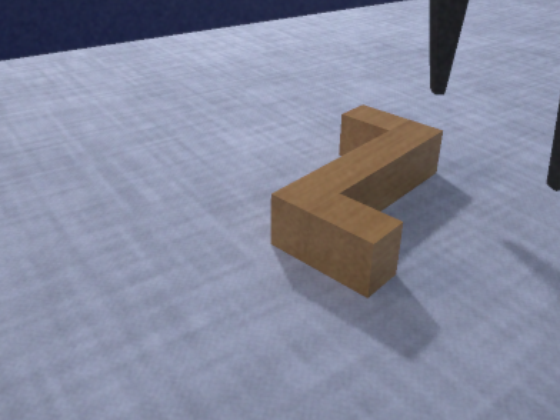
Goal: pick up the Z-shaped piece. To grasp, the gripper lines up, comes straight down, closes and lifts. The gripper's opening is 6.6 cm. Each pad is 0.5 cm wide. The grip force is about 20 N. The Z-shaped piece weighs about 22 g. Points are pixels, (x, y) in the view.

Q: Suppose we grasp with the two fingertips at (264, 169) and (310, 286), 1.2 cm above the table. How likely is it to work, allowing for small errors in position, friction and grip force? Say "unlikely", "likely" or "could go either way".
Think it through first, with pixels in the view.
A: Way in: clear.
The fingers overlap it by 0.7 cm from their tips.
They only catch its edge, so the first finger pushes it aside.
Answer: unlikely
